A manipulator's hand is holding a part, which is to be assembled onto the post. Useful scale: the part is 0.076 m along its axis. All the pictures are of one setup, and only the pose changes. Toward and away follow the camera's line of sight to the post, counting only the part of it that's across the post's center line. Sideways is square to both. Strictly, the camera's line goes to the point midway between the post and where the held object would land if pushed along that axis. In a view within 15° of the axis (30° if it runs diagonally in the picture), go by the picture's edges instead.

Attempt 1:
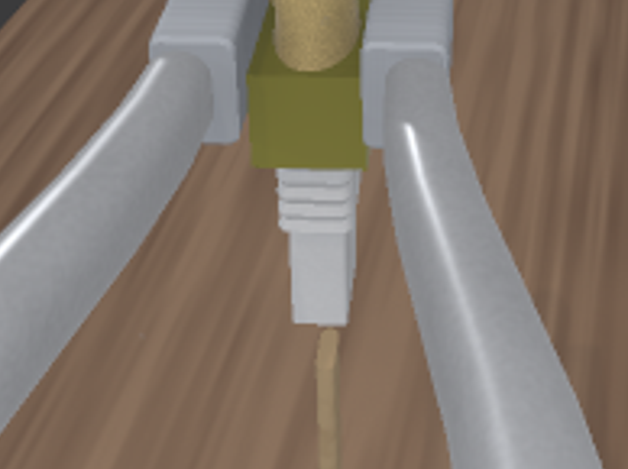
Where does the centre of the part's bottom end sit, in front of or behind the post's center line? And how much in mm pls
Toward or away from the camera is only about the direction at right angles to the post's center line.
0 mm
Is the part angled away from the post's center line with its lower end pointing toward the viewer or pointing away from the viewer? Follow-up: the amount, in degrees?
0 deg
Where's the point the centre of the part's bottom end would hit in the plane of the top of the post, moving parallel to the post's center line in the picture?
(327, 349)

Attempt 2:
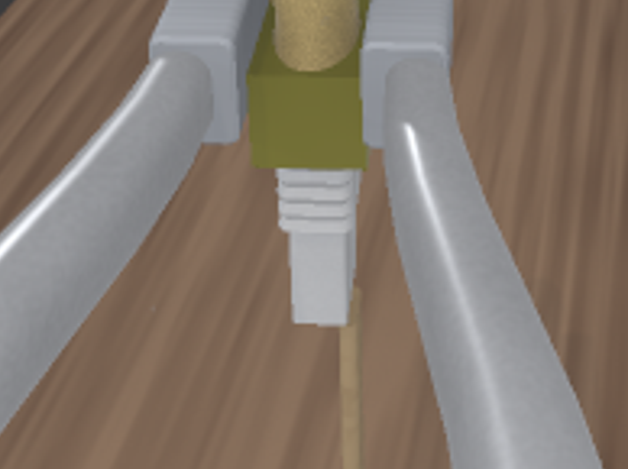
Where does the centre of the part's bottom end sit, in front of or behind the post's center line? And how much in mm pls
0 mm
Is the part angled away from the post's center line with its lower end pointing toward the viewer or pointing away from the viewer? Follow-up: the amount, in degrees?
0 deg
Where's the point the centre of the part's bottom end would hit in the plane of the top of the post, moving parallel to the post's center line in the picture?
(326, 305)

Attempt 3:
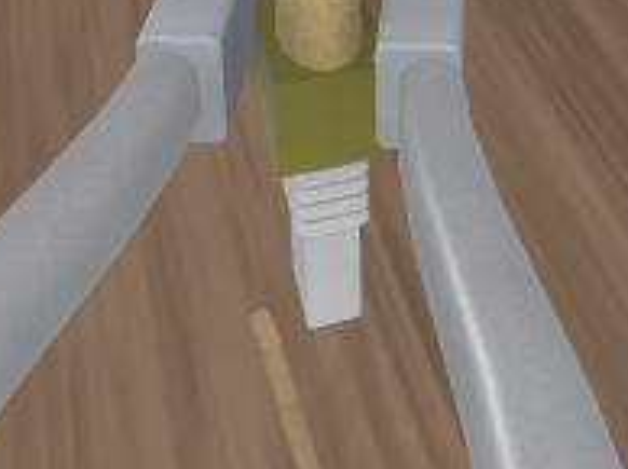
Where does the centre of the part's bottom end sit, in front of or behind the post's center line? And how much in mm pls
1 mm behind
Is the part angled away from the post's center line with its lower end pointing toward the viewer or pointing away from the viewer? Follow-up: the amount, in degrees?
2 deg toward
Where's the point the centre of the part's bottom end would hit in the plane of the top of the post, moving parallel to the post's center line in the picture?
(327, 295)

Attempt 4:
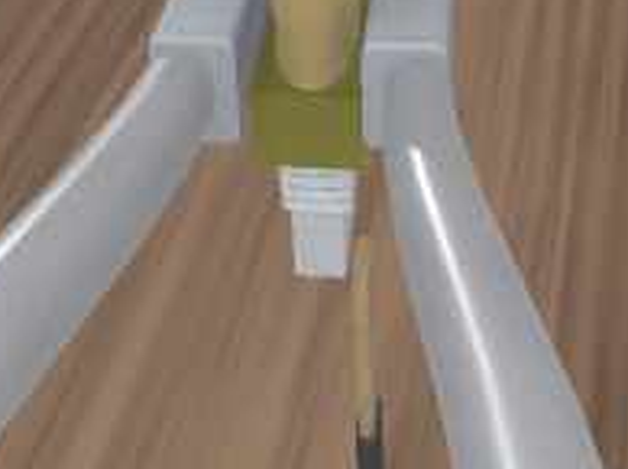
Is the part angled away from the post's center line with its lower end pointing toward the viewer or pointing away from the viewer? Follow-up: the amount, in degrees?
5 deg away
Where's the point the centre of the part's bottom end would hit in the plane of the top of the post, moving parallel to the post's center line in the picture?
(326, 259)

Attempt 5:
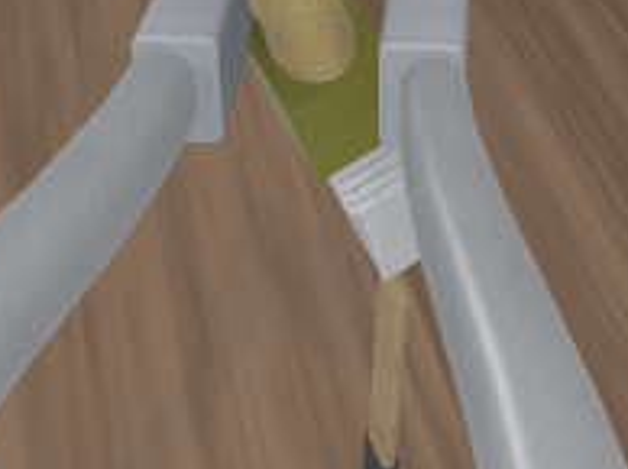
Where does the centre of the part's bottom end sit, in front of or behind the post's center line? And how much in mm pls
1 mm in front
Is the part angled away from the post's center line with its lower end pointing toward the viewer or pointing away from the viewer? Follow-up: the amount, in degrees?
6 deg away
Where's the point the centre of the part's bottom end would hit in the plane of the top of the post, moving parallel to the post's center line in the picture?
(386, 294)

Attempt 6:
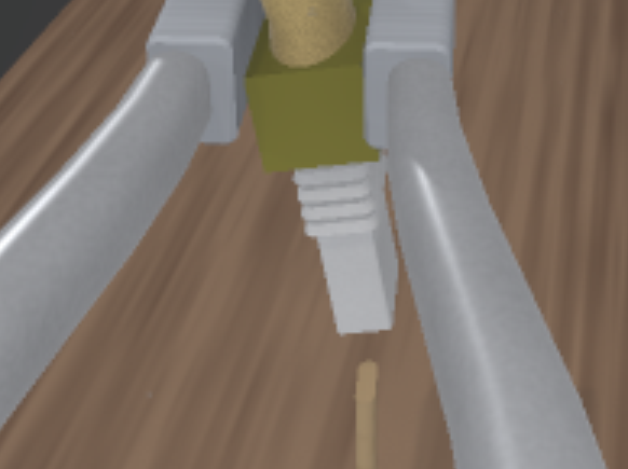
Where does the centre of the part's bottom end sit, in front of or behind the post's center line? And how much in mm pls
4 mm behind
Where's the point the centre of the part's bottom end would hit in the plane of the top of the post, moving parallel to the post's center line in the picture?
(369, 358)

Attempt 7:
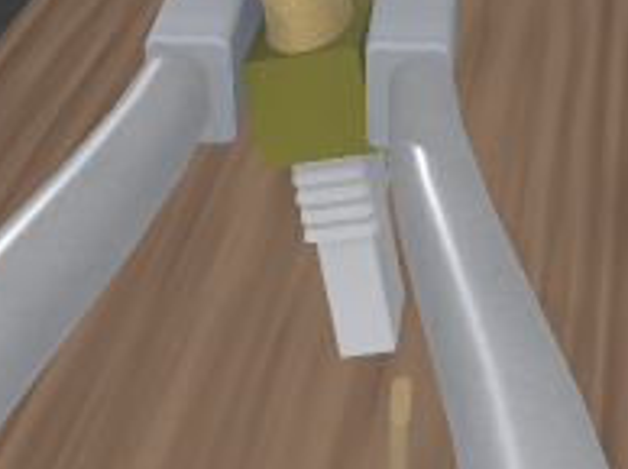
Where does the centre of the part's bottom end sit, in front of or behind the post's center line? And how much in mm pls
4 mm behind
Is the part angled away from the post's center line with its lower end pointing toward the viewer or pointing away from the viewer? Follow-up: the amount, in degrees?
14 deg toward
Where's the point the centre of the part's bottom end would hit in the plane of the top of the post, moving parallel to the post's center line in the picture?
(374, 374)
